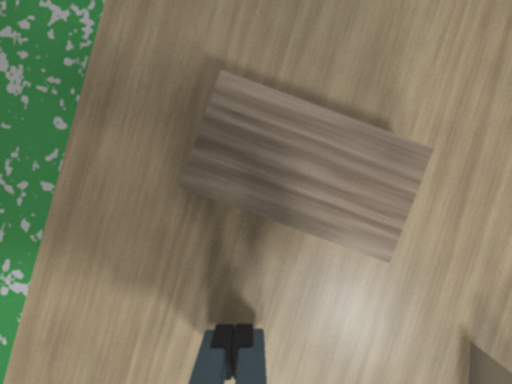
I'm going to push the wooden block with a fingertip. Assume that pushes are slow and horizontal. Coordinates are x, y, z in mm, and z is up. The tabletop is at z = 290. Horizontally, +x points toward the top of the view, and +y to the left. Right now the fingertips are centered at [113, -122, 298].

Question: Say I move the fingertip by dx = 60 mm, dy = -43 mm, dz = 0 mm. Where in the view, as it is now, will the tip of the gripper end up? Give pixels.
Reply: [338, 196]

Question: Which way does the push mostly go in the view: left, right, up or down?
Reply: up

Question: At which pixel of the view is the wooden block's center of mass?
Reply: [301, 168]

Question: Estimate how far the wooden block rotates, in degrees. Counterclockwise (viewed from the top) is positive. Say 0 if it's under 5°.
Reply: 29

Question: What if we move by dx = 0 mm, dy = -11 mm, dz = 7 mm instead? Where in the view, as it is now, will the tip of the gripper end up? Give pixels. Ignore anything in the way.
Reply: [261, 348]
